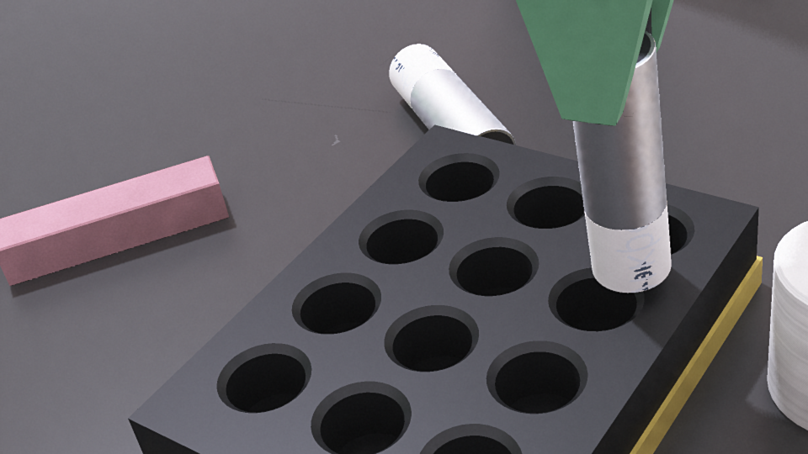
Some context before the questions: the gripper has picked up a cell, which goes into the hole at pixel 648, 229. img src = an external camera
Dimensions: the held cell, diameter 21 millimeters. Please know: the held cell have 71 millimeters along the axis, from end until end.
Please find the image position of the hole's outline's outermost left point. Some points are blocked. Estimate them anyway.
[610, 230]

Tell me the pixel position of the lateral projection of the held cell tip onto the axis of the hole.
[648, 218]

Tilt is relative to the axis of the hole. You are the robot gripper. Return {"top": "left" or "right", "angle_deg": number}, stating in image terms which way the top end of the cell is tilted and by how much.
{"top": "left", "angle_deg": 2}

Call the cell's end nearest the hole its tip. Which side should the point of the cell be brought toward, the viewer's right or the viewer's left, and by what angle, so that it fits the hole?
The viewer's left, 2°

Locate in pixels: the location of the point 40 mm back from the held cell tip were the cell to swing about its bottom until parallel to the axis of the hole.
[626, 144]

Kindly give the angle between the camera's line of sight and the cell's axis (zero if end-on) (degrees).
47°

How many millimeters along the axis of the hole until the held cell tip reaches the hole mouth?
3.9 mm

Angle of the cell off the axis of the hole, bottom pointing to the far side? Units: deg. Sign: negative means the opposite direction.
3

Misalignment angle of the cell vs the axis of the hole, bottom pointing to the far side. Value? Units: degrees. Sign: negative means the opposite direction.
3

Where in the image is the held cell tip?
[631, 266]

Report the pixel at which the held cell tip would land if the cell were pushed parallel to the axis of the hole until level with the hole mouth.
[631, 277]

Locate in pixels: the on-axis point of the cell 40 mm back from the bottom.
[619, 149]

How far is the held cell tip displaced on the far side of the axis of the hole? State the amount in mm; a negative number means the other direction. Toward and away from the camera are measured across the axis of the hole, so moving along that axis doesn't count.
-20.3

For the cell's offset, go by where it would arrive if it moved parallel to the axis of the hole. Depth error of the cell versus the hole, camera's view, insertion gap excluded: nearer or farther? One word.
nearer
